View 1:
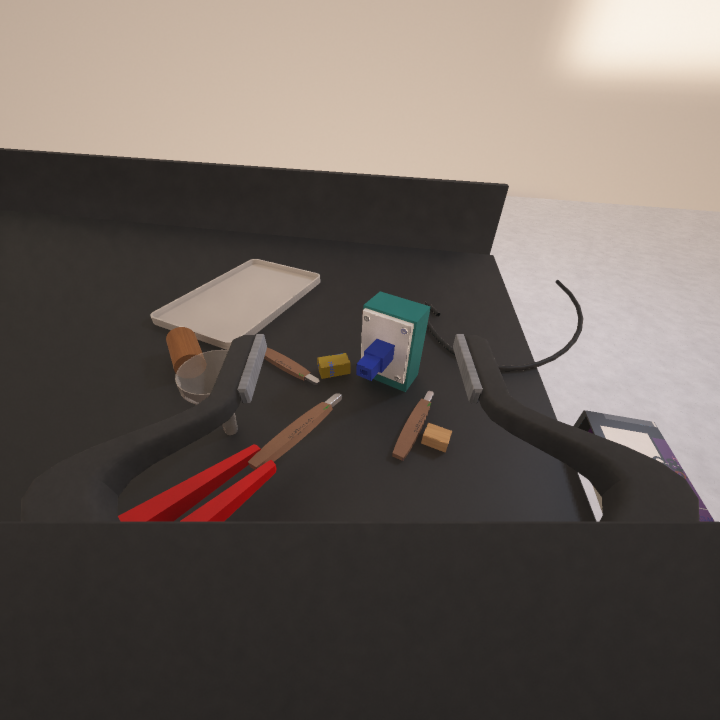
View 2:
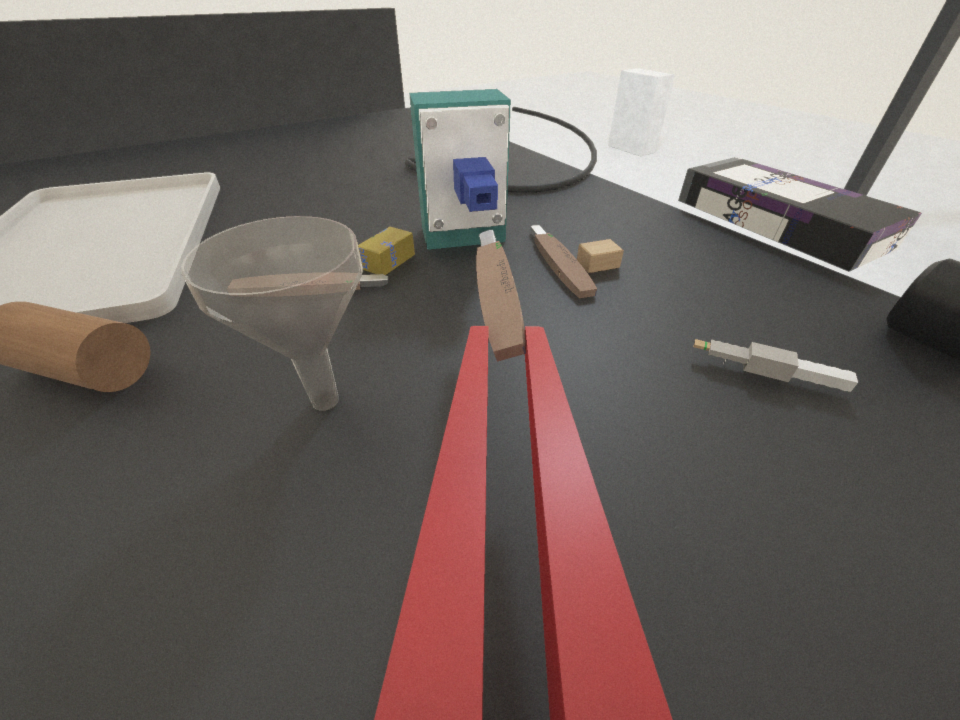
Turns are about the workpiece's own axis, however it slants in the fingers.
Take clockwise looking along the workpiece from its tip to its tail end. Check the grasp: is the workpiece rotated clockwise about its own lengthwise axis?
yes
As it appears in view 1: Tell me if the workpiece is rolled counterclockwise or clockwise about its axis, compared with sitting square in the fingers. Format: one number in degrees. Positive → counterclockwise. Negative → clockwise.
17.3
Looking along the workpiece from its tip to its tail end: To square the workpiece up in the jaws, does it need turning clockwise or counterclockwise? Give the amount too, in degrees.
counterclockwise, 17.3°
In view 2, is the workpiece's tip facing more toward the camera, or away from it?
away
